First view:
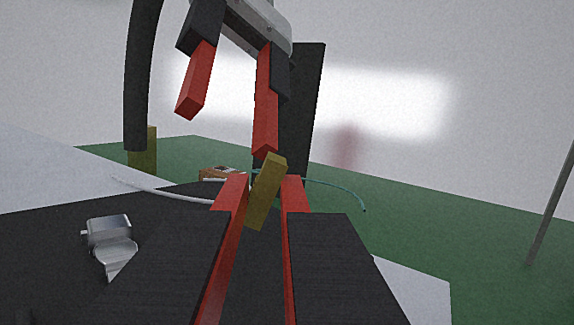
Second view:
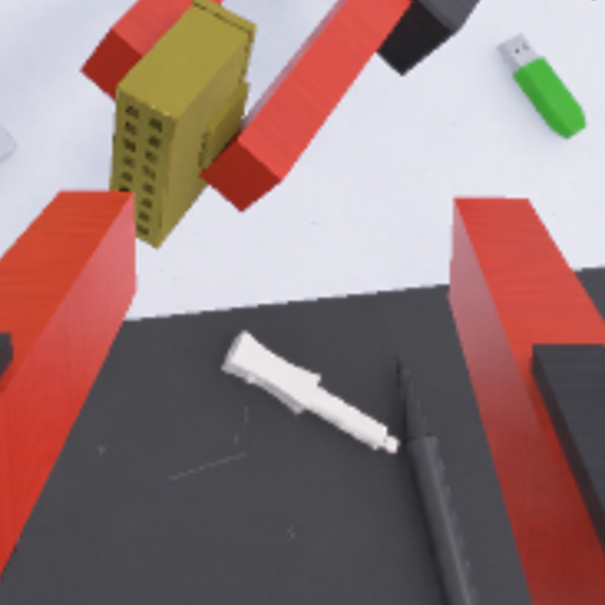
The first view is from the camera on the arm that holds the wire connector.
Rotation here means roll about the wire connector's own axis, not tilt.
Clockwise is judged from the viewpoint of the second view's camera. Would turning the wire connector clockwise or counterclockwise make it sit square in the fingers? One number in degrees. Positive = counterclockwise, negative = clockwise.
-22
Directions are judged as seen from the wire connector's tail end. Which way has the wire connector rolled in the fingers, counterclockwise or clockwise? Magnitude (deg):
clockwise, 22 deg
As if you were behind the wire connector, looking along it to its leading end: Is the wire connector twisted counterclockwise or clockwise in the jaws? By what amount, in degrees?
clockwise, 22 deg
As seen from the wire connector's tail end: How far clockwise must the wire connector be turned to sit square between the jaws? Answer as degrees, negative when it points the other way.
-22
